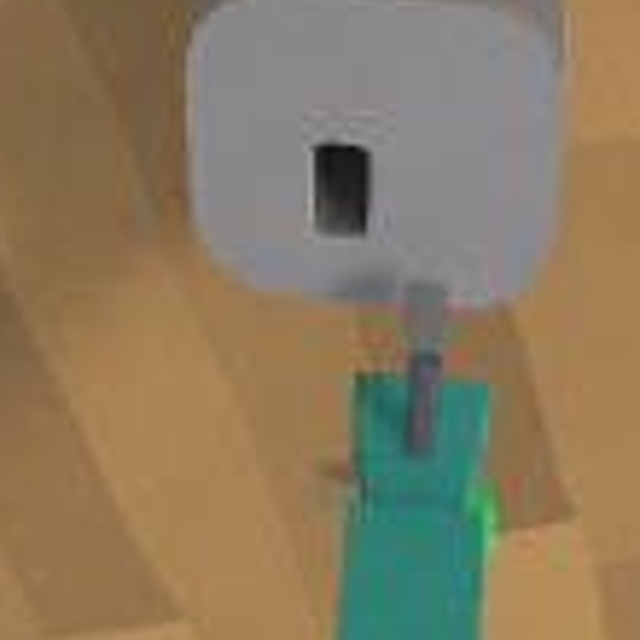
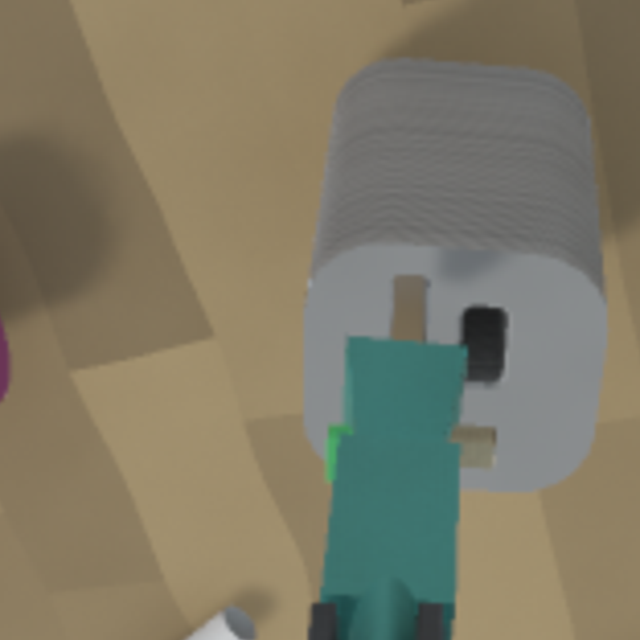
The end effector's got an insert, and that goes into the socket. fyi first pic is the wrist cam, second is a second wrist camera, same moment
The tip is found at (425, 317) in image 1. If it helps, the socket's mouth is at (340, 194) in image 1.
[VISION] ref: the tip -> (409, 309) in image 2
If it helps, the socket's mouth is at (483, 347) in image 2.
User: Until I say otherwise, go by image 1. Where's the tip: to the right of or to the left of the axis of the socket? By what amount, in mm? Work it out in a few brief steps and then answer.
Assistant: Tip at (425, 317), socket at (340, 194)
Gap along the axis ≈ 6.2 mm
Pushed straight in, it lands at (428, 274)
Its miss has a component of 94.5 px to the right
Scale that way ≈ 11.46 px/mm
Offset = 94.5 / 11.46 = 8.2 mm
Answer: Right, 8.2 mm
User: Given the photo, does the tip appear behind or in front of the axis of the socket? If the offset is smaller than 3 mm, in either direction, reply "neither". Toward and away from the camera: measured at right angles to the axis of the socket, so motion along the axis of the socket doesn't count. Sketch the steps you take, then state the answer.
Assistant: Image 1: tip at (425, 317), socket at (340, 194)
Image 2: tip at (409, 309), socket at (483, 347)
Let g be the gap along the axis, d the offset away from image 1's camera, and s the offset to the right in image 1
s ≈ 8.2 mm
In image 1 it looks 9.2 mm out along the axis: 0.56 g + 0.82 d - 0.03 s = 9.2
In image 2 it looks -3.6 mm out along the axis: 0.53 g - 0.84 d - 0.1 s = -3.6
Solving: g = 6.2 mm, d = 7.3 mm
Answer: Behind
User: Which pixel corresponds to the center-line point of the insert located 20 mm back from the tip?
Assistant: (416, 469)
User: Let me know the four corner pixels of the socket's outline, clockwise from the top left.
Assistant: (312, 144), (369, 149), (367, 241), (312, 237)
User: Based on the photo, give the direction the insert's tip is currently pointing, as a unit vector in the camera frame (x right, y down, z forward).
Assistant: [-0.01, -0.76, 0.65]
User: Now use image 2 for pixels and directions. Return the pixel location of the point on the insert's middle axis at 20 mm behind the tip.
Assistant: (400, 423)
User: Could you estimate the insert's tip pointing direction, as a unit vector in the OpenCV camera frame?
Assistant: [-0.02, -0.66, 0.75]
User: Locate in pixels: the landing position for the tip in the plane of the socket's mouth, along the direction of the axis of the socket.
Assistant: (411, 277)
